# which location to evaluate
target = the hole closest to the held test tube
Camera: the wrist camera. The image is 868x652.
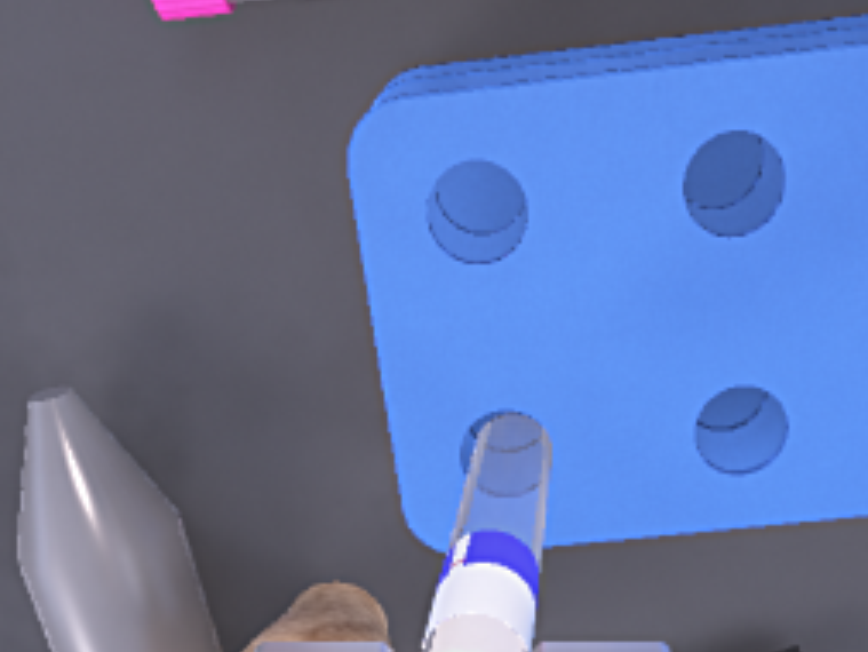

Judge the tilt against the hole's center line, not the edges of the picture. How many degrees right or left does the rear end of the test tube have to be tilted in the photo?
3° right.

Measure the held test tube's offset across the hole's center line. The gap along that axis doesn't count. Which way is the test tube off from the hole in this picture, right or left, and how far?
Right, 1.1 mm

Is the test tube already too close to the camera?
Yes
